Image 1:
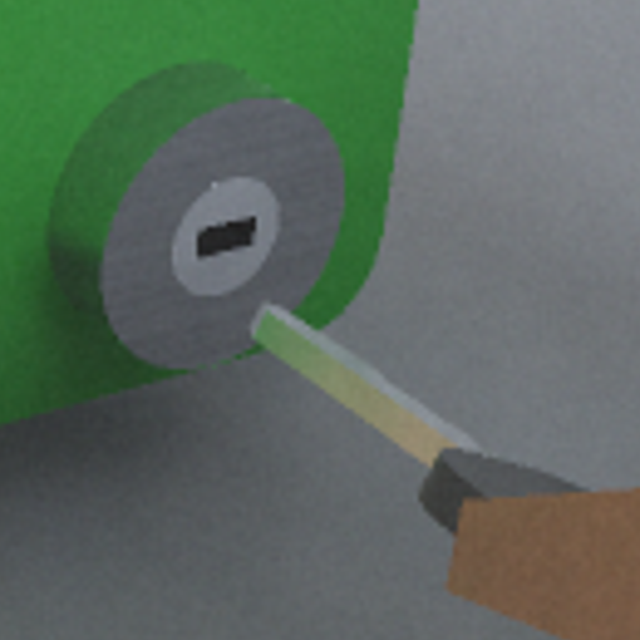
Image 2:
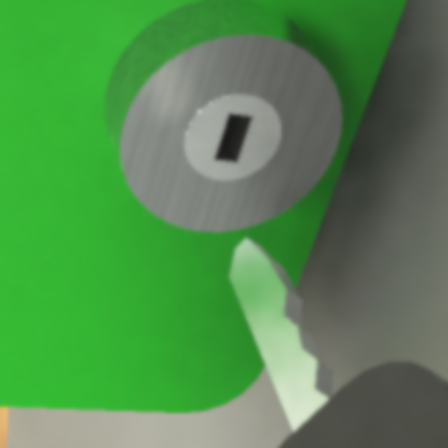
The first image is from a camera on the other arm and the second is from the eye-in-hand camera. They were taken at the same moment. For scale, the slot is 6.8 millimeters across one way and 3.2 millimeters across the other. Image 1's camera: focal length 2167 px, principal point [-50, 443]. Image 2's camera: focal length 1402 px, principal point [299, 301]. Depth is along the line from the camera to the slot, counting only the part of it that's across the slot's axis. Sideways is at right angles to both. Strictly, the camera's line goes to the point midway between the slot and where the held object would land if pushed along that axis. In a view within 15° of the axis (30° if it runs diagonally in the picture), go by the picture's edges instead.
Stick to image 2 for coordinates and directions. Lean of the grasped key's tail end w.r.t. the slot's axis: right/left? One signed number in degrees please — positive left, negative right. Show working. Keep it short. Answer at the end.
Tip at [248, 248]
30 mm back along its center line: [325, 421]
If it were straight, that would be at [328, 421]
The difference has a component of 2.4 px left
At about 9.86 px/mm, that's 2.4 / 9.86 = 0.2 mm
Its tail end leans asin(0.2 / 30) = 0° that way
Final answer: 0
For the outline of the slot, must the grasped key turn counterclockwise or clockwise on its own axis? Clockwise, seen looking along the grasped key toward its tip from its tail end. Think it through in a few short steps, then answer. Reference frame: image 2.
Across its tip, its midline runs from [243, 253] to [254, 243]
Matched to the slot, that would run from [246, 254] to [251, 241]
So it's rolled about 28° clockwise
Final answer: Counterclockwise
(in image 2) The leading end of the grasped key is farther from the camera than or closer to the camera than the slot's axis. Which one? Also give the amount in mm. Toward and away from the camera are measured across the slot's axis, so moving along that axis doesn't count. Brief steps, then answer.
Image 2: tip at [248, 248], slot at [233, 138]
Image 1: tip at [263, 317], slot at [225, 237]
Let g be the gap along the axis, d the offset away from image 2's camera, and s the offset to the right in image 2
s ≈ -4.0 mm
In image 2 it looks 12.3 mm out along the axis: 0.58 g + 0.81 d + 0.02 s = 12.3
In image 1 it looks 6.8 mm out along the axis: 0.71 g - 0.16 d + 0.68 s = 6.8
Solving: g = 14.5 mm, d = 4.9 mm
Final answer: 4.9 mm farther
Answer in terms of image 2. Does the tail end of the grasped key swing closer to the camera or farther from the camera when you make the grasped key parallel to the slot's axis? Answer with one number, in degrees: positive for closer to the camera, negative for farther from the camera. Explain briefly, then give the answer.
If it were straight, the grasped key would be seen about 40° from end-on
It's seen about 40° from end-on
Its tail end leans 40 - 40 = 0°
Final answer: 0
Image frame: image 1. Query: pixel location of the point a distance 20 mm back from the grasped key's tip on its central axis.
[409, 421]
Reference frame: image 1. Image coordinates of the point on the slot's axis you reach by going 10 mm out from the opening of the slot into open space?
[290, 282]
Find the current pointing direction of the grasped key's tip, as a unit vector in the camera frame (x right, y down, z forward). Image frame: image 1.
[-0.49, -0.47, 0.73]
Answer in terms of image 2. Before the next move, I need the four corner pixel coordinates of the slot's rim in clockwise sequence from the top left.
[228, 112], [253, 115], [237, 162], [213, 159]
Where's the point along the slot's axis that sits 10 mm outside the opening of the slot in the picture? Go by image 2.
[255, 183]
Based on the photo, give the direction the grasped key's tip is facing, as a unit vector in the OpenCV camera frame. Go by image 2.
[-0.29, -0.61, 0.74]
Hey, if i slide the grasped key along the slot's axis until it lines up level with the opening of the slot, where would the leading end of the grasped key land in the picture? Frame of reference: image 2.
[217, 180]
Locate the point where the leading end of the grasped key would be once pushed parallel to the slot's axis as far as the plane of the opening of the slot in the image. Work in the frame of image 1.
[171, 249]
